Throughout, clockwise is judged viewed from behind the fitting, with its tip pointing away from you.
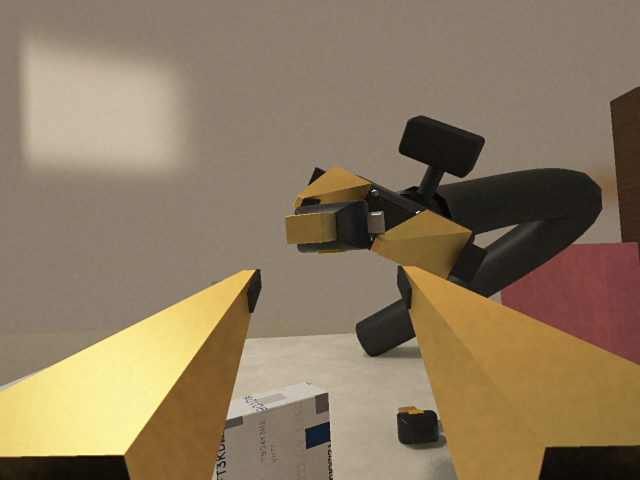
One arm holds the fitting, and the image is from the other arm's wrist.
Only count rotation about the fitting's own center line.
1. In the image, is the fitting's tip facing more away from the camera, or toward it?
toward
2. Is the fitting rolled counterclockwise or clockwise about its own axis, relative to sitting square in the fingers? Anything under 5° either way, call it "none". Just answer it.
clockwise
